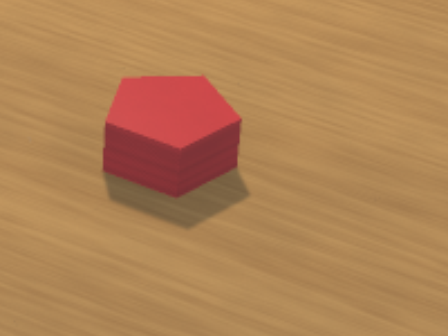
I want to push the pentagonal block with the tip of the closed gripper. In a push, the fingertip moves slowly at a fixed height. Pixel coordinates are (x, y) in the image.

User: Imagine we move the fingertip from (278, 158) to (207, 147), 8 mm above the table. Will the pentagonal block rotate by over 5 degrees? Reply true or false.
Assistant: false

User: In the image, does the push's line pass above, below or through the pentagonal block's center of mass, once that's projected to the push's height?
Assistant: Through it

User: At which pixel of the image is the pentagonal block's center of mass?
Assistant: (168, 132)

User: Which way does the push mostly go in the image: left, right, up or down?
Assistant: left
